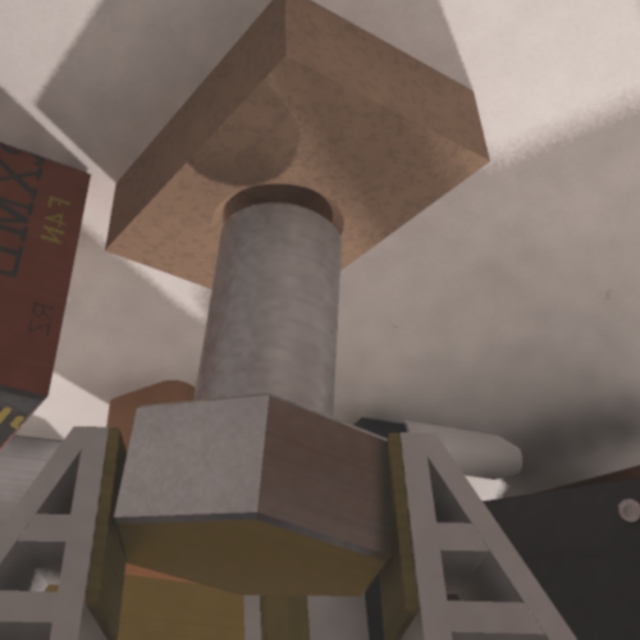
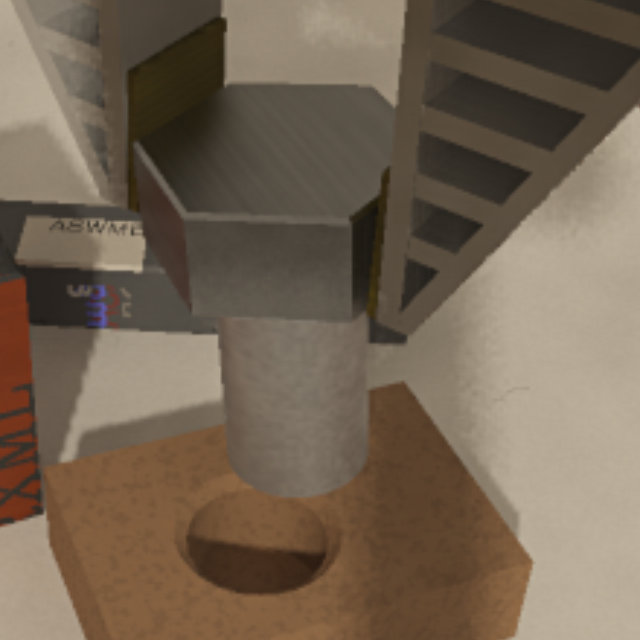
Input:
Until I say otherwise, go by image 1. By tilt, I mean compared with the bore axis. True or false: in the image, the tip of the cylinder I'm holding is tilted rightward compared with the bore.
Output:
True
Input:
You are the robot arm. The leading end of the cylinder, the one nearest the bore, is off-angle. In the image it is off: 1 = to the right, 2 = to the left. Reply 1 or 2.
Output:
1
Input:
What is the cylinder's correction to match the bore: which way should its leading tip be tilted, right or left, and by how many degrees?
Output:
Left, 5 degrees
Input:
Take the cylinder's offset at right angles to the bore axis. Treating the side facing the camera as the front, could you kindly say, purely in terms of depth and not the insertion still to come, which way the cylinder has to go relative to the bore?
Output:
Toward the back
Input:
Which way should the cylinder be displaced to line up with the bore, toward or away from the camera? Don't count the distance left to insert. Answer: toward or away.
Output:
away
